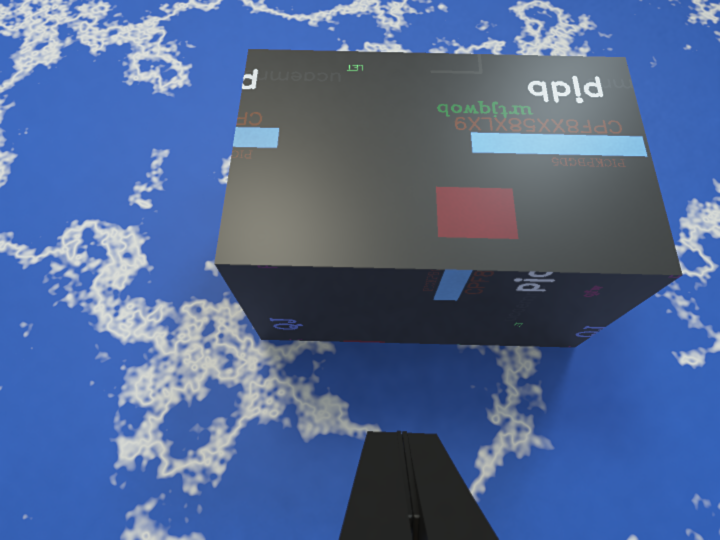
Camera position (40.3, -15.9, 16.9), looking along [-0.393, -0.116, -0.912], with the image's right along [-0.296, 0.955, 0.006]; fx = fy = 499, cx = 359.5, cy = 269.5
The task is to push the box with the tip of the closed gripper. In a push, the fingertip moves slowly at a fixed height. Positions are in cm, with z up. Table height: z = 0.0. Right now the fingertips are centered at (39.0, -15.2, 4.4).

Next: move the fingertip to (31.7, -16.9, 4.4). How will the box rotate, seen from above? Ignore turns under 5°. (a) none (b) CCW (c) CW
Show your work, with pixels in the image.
The push goes from (400, 446) to (408, 180).
In the image, it goes mostly up.
The center of mass is at (426, 211). Projected to the push's height, it's at (431, 189).
The push's line passes left of the center of mass.
Pushing up, left of the center of mass, turns it clockwise.
Answer: c

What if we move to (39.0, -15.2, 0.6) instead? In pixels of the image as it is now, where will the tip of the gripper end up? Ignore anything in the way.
(391, 457)

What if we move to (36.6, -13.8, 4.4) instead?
(479, 368)

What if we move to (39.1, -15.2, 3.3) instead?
(396, 451)

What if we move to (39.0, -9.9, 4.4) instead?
(630, 521)

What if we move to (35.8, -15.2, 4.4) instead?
(433, 323)

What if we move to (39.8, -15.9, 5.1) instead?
(363, 469)
